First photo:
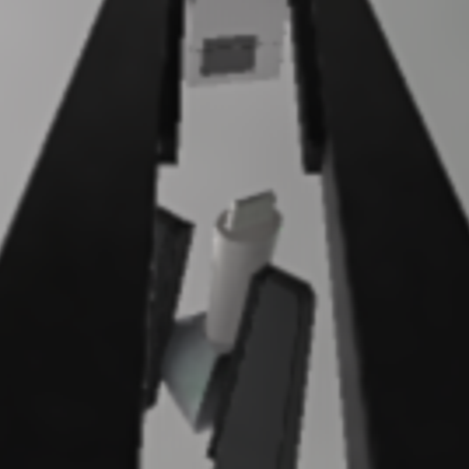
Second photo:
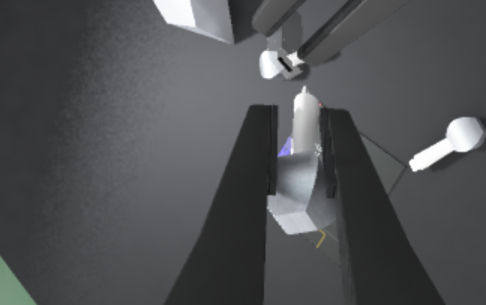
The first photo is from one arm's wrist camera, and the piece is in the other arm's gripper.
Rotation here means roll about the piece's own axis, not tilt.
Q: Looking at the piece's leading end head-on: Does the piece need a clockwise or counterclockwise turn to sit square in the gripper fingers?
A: counterclockwise
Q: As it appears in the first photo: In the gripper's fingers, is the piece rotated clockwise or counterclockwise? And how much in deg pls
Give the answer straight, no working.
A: clockwise, 26 degrees
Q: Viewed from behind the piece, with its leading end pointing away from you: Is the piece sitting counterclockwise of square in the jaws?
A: yes
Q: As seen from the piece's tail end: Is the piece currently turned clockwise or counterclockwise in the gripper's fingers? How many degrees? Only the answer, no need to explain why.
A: counterclockwise, 26 degrees
